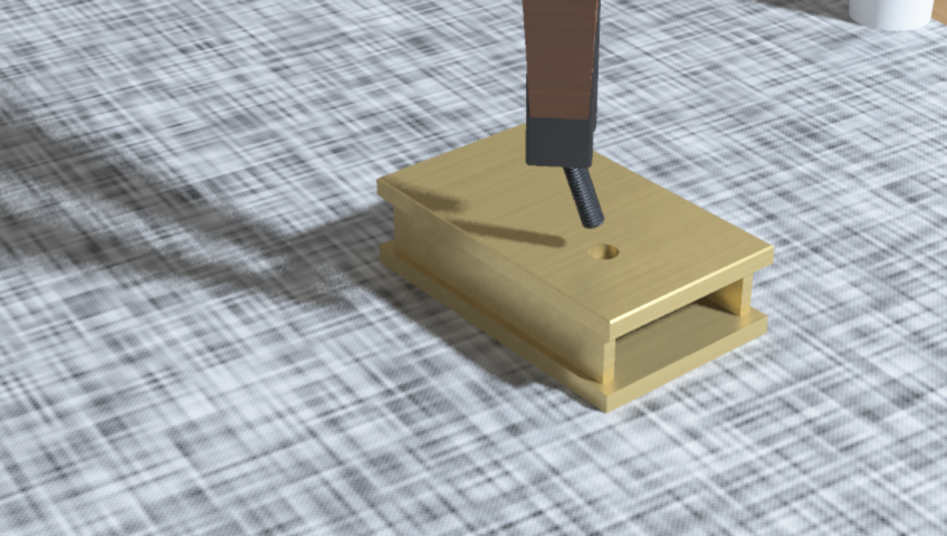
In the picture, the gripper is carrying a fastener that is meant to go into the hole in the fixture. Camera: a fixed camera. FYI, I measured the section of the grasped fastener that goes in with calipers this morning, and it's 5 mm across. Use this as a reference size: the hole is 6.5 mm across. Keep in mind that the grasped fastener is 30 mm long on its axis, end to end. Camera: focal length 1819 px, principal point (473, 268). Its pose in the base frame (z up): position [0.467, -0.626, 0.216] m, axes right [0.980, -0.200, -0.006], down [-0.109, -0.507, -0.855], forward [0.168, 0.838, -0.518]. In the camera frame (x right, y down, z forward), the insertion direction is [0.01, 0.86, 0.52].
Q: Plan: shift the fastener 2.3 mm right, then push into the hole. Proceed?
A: No. Tilt the fastener's back end 17° right and 6° away from the camera, pivoting on its bottom. Then make that move, and guide it straight in.

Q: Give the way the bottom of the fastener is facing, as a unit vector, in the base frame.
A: [0.31, 0.02, -0.95]

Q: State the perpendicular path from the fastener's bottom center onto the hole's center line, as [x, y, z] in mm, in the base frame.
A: [2.2, -0.9, 0.0]

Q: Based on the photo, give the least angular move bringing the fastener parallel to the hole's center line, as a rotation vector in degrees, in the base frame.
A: [-1, 18, 0]
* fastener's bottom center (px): (593, 222)
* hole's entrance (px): (603, 251)
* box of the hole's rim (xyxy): [588, 244, 619, 259]
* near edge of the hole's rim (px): (603, 259)
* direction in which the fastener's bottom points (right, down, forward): [0.30, 0.77, 0.56]
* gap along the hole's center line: 7.0 mm
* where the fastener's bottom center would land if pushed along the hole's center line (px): (592, 250)
